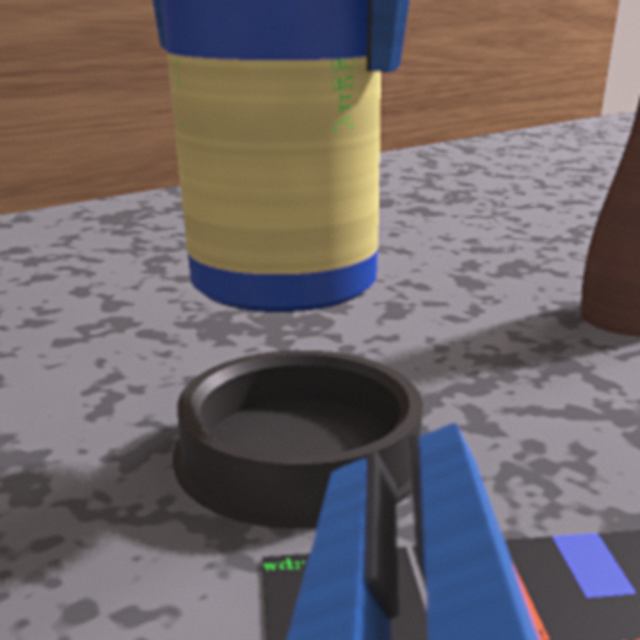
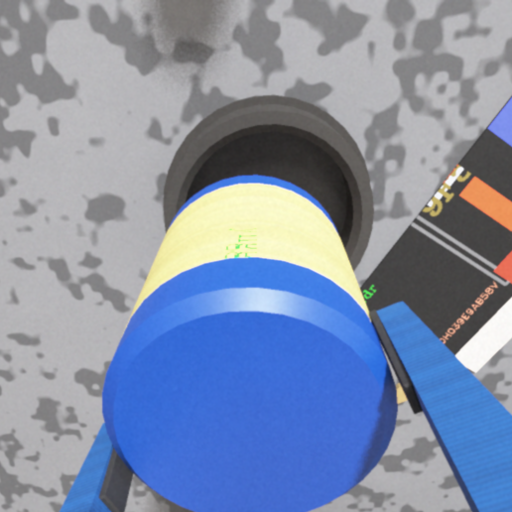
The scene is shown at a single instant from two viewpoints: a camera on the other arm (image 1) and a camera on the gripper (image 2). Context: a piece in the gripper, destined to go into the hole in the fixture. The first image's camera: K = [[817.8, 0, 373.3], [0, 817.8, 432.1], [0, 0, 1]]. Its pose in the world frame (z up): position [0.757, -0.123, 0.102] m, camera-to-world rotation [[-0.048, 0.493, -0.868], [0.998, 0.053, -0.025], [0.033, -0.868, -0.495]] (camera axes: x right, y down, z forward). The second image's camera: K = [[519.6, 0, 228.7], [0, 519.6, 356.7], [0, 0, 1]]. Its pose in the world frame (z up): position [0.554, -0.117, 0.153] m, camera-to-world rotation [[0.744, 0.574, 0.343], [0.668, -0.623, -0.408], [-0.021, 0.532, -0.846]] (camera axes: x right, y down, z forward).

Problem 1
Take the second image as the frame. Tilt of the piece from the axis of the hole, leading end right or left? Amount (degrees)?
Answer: right, 1 degree
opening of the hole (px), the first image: (301, 399)
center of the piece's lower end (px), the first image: (284, 283)
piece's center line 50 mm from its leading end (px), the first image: (273, 28)
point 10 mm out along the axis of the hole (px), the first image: (300, 360)
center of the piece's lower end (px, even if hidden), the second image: (251, 264)
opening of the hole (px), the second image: (268, 224)
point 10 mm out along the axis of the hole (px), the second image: (269, 237)
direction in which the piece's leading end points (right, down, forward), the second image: [0.04, -0.54, 0.84]
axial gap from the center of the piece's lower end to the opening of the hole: 27 mm
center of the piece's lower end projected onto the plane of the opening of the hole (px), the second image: (249, 226)
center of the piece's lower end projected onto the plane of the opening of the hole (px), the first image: (287, 392)
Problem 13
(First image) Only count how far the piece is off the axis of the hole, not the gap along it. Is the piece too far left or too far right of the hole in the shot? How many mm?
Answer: Left, 3 mm
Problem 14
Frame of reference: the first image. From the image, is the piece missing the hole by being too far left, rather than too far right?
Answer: Yes
